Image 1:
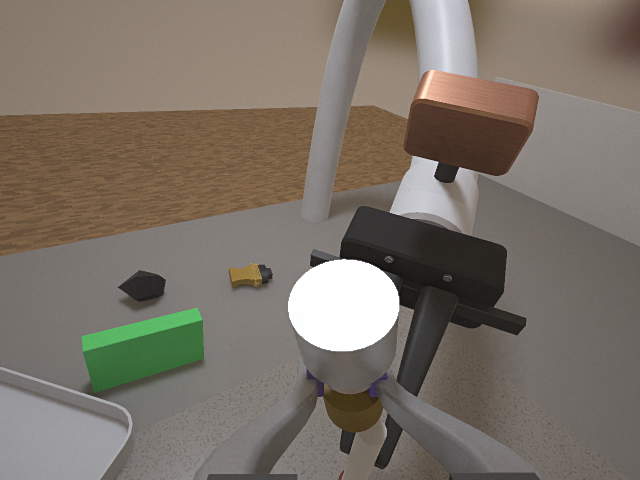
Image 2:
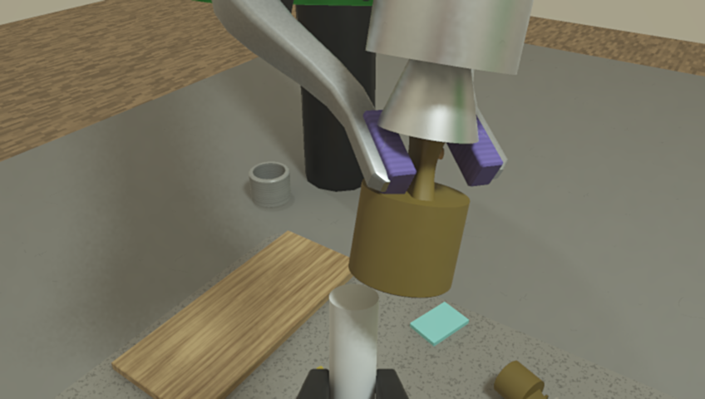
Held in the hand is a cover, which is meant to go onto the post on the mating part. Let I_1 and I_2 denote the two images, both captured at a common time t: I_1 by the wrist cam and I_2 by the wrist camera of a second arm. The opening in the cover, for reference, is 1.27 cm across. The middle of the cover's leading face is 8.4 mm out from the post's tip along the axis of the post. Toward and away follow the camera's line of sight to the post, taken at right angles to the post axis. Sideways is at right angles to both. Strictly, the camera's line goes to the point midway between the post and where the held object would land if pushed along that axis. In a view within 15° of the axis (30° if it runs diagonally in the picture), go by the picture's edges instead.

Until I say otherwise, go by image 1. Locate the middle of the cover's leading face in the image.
[354, 401]
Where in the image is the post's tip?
[372, 430]
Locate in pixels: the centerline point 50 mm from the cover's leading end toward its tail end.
[346, 336]
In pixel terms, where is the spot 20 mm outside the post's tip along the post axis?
[380, 408]
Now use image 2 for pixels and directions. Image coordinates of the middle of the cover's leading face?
[399, 274]
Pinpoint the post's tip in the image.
[354, 296]
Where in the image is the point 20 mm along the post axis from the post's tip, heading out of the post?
[355, 219]
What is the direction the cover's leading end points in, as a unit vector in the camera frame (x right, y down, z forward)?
[-0.15, 0.95, 0.27]
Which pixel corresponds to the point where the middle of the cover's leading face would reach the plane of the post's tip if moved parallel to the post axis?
[397, 306]
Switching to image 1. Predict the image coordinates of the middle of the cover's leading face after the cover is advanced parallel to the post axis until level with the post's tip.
[351, 411]
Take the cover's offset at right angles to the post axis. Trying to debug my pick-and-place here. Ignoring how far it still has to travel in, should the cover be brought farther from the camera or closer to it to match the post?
Closer
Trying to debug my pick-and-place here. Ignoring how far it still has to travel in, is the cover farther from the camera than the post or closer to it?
Farther
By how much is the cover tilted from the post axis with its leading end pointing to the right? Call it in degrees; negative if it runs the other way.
+7.9
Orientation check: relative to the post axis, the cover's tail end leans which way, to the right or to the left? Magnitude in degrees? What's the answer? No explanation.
Left, 7.9 degrees
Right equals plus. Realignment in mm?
10.1 mm
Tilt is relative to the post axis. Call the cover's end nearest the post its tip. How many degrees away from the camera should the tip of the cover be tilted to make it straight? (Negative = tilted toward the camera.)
-6.2°
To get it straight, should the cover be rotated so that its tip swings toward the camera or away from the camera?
Toward the camera
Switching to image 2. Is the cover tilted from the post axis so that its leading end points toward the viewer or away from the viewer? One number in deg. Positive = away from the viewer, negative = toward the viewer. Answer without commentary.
-6.5
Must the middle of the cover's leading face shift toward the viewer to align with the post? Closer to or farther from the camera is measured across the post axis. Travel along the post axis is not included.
No
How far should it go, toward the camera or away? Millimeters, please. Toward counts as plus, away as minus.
-3.5 mm
